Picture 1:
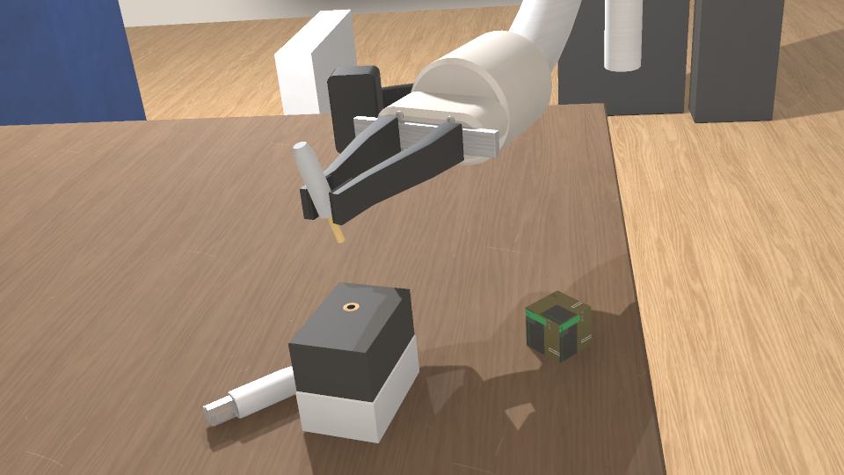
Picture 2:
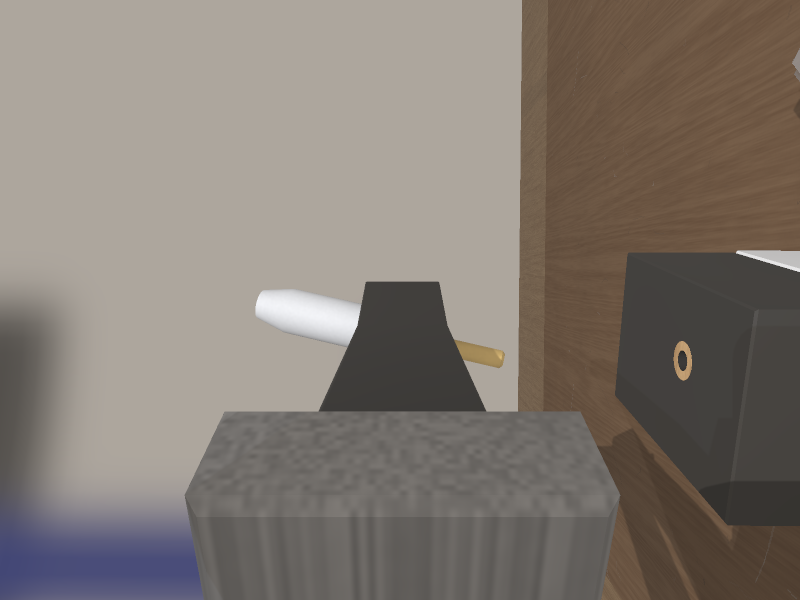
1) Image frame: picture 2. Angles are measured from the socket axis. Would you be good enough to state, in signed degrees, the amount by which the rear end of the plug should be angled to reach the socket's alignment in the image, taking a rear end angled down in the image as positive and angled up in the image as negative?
+13°

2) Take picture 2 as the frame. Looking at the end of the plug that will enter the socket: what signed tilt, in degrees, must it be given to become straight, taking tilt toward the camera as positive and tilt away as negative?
-6°
